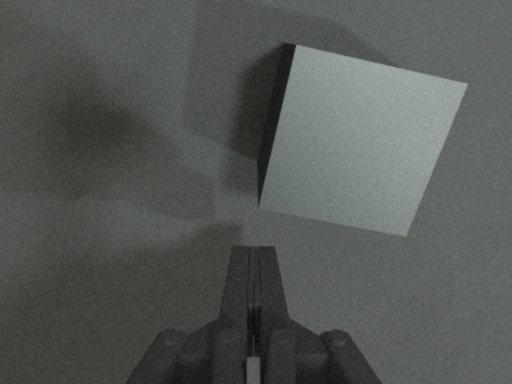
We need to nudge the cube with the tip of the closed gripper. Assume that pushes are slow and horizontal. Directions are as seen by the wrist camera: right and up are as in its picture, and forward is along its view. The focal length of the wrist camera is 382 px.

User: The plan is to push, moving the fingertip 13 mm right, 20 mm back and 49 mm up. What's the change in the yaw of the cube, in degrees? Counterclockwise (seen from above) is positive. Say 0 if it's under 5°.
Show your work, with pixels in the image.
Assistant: The push goes from (253, 269) to (289, 139).
In the image, it goes mostly up.
The center of mass is at (339, 131). Projected to the push's height, it's at (349, 142).
The push's line passes left of the center of mass.
Pushing up, left of the center of mass, turns it clockwise.
Answer: -35

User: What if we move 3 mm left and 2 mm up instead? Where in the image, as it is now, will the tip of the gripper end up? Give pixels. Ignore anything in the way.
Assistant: (246, 263)

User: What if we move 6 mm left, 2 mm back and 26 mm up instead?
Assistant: (238, 203)
